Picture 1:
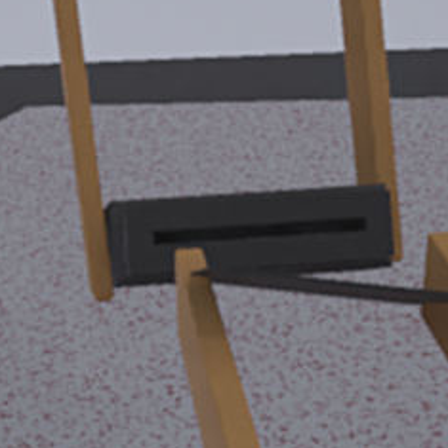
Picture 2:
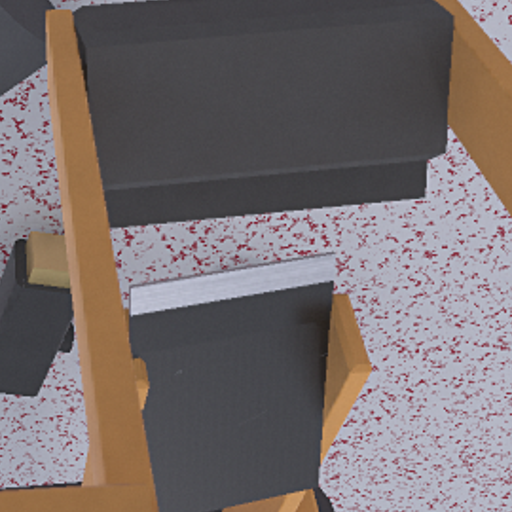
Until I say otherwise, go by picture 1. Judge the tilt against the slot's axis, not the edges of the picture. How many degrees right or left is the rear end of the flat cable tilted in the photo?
2° left.
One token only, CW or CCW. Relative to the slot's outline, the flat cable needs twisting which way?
CCW
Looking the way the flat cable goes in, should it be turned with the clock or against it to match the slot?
Against it
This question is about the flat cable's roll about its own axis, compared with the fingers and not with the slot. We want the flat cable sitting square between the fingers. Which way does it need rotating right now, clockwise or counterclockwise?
It needs rotating counterclockwise, by 10°.
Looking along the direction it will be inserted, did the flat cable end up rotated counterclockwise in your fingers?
No
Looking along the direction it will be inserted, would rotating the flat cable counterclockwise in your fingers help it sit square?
Yes
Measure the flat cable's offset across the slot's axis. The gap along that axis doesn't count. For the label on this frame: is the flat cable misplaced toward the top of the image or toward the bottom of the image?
Bottom
